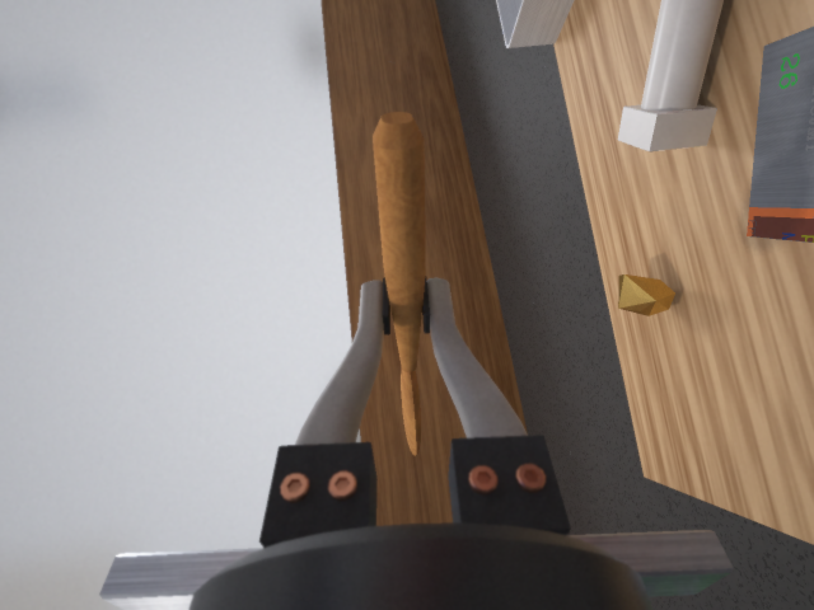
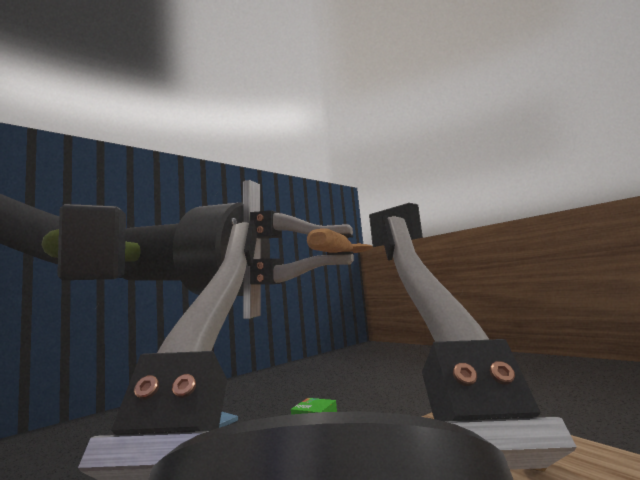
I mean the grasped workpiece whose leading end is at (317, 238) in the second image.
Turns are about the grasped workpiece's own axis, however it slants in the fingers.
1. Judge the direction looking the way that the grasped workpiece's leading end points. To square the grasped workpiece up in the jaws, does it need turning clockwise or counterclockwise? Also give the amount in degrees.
5° counterclockwise
